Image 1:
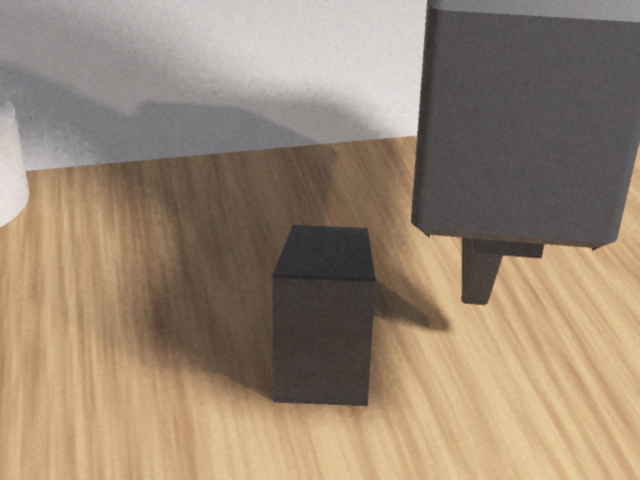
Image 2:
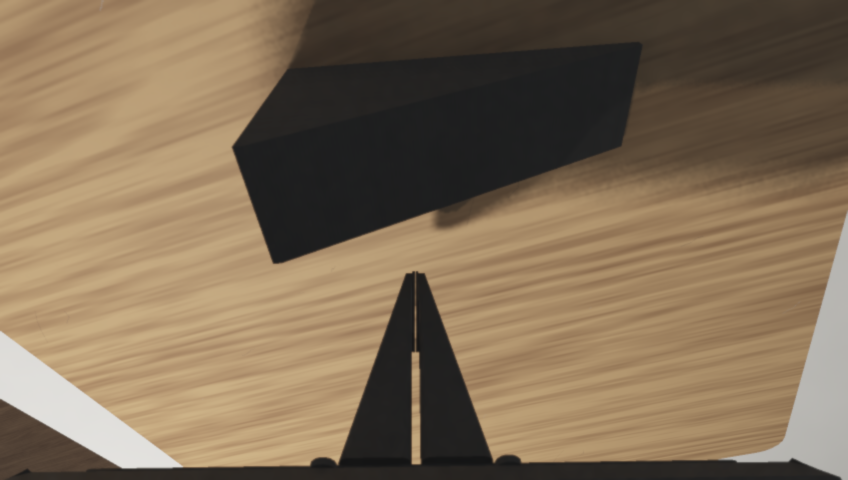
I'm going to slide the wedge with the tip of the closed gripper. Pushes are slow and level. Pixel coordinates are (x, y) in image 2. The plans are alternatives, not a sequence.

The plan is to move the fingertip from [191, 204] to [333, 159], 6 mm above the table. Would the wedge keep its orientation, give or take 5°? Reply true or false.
true

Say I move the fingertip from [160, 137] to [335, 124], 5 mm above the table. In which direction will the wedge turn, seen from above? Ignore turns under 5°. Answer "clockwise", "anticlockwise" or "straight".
straight
